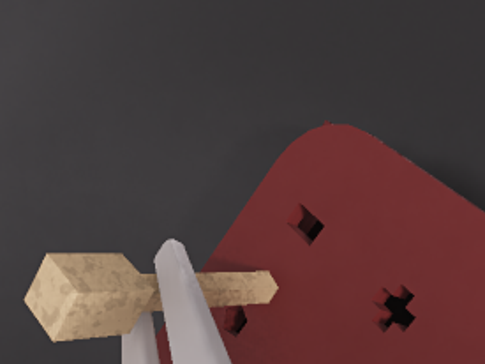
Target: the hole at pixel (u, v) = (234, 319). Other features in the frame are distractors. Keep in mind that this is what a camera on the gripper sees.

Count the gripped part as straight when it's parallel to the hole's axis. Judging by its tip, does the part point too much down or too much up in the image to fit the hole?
up
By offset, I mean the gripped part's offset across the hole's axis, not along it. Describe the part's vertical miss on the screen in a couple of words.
Too far up
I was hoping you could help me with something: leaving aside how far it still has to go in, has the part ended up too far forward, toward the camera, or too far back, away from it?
forward
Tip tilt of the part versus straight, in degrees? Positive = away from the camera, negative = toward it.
+11°
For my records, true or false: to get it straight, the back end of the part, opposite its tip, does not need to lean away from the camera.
False
